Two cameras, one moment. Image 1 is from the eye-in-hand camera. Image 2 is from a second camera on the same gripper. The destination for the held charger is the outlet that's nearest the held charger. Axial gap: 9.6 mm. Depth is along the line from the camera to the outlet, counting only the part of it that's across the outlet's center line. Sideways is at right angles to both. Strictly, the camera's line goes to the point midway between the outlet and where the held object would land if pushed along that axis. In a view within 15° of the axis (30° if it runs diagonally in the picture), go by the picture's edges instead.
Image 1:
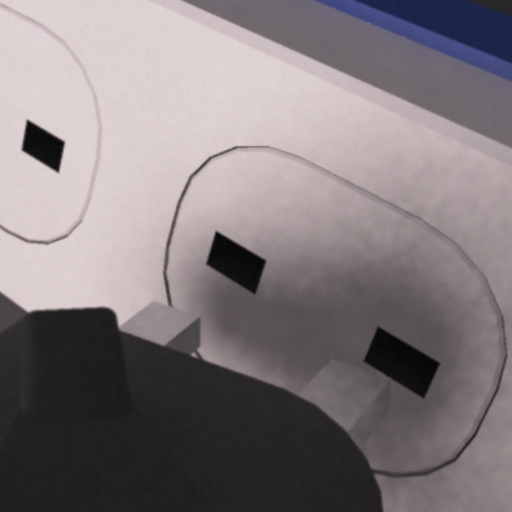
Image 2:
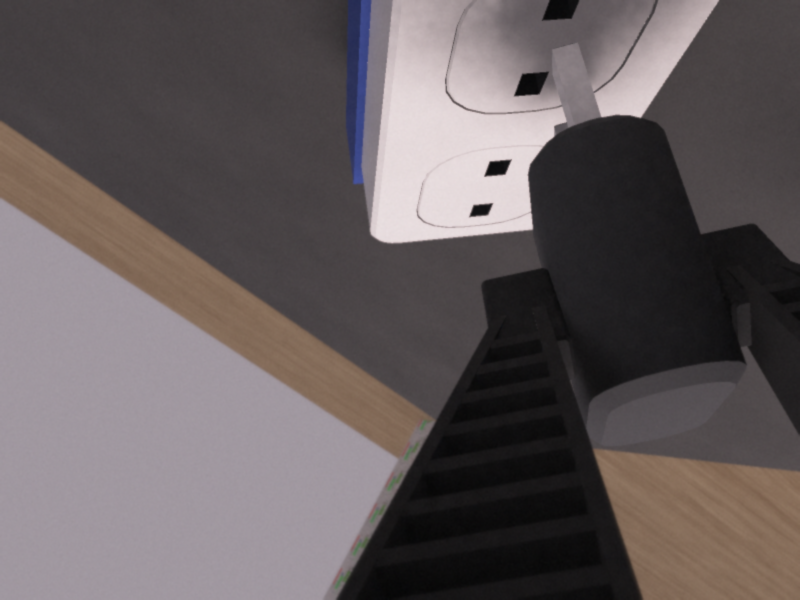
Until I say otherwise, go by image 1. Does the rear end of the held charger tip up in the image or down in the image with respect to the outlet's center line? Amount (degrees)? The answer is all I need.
4° down
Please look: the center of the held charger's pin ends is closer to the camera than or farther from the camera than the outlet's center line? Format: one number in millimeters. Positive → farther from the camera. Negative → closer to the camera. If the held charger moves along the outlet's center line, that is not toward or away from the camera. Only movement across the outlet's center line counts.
1
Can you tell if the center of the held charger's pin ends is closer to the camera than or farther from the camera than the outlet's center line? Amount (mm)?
1 mm farther
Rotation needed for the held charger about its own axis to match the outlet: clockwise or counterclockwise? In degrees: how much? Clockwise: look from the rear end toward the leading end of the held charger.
15° clockwise
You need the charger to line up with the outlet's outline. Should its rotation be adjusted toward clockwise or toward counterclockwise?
It should be adjusted toward clockwise.
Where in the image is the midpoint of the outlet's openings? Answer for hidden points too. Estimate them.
[313, 309]
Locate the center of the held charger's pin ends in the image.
[264, 350]
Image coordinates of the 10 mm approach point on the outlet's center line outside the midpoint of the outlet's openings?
[268, 343]
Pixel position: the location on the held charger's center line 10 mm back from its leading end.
[218, 394]
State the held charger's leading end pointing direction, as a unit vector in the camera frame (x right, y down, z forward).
[0.62, -0.30, 0.72]
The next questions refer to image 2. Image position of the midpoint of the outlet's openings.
[545, 47]
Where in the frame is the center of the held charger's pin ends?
[564, 96]
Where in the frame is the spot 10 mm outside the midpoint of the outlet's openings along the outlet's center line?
[557, 97]
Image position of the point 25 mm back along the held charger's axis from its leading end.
[603, 226]
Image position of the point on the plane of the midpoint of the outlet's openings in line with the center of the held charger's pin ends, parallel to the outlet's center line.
[552, 48]
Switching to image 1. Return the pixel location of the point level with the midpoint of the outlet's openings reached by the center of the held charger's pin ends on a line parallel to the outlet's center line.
[307, 317]
